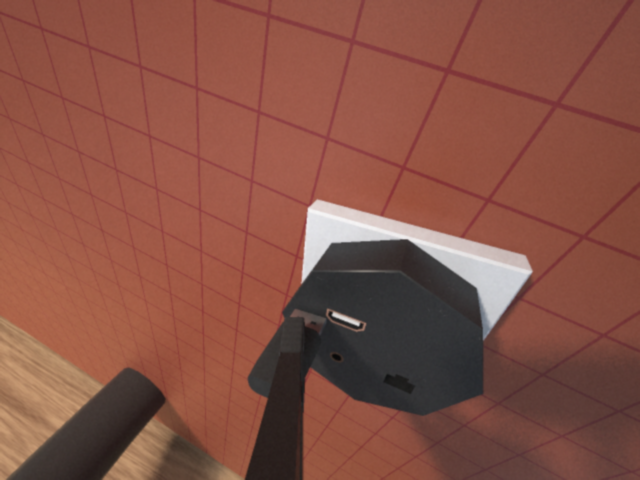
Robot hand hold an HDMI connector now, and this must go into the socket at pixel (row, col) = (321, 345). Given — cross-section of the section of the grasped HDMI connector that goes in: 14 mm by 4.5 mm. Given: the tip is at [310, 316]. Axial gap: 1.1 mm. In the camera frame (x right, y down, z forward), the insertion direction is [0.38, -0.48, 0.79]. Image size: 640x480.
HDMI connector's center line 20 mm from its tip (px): [288, 356]
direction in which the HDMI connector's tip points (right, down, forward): [0.38, -0.48, 0.79]
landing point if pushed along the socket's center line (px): [311, 315]
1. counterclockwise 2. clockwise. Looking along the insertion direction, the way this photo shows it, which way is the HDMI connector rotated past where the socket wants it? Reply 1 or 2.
1
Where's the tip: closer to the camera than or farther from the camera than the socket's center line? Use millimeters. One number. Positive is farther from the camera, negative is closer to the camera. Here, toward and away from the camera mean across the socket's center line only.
6.5
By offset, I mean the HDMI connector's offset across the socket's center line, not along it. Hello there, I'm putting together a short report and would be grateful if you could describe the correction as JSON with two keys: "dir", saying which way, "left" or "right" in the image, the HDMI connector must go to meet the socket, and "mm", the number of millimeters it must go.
{"dir": "right", "mm": 13.2}
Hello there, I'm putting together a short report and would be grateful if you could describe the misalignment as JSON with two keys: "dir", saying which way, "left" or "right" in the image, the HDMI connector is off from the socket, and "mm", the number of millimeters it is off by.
{"dir": "left", "mm": 13.2}
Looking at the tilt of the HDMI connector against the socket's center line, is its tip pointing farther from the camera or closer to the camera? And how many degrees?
0°
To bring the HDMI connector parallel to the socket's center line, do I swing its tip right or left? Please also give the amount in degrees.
0°
